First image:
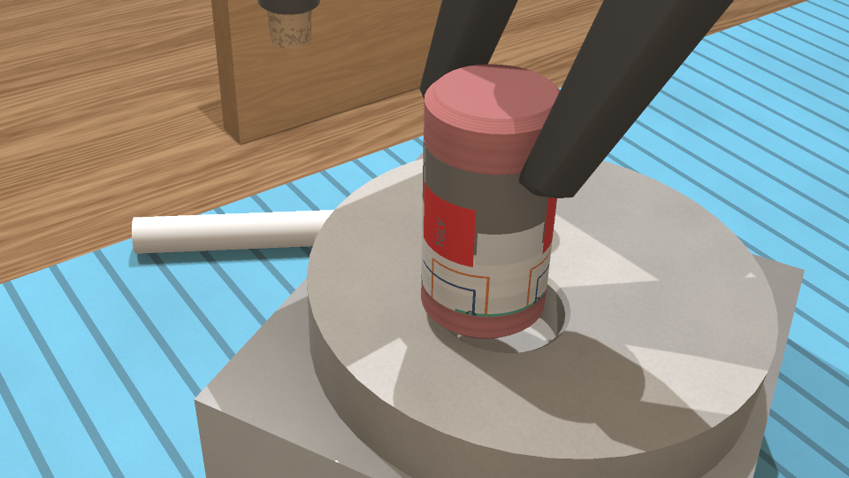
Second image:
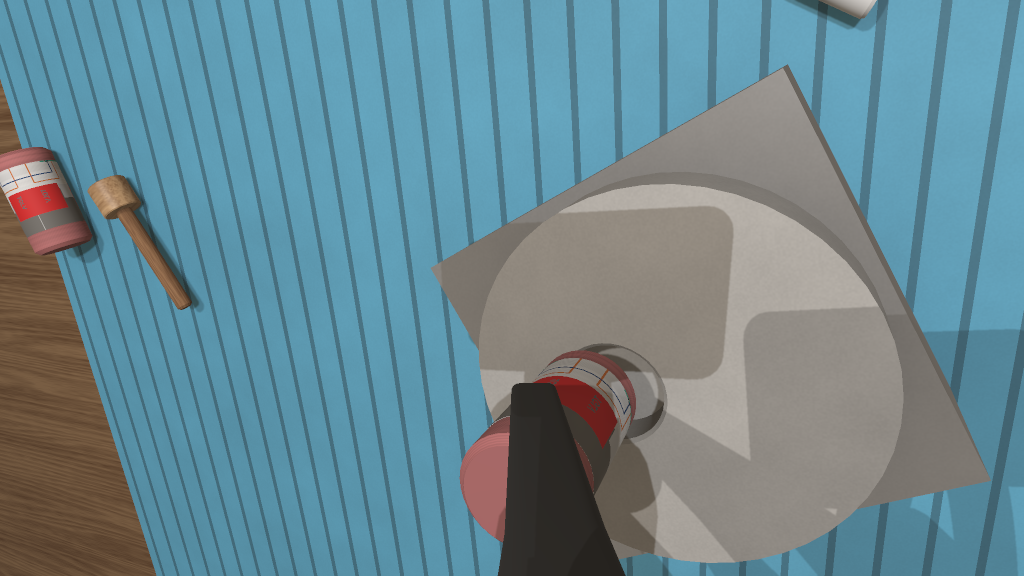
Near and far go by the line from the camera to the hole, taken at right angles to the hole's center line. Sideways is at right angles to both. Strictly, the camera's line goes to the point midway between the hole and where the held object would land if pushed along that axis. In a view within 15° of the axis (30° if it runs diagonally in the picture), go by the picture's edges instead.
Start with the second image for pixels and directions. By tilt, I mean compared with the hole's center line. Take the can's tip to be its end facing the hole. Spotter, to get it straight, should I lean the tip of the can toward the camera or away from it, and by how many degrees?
Toward the camera, 3.2°
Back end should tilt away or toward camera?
away
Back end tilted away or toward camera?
toward
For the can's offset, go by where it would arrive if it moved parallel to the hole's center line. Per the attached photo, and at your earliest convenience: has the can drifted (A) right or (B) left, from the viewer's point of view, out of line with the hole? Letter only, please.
B
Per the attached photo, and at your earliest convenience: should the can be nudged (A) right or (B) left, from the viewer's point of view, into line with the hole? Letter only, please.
A
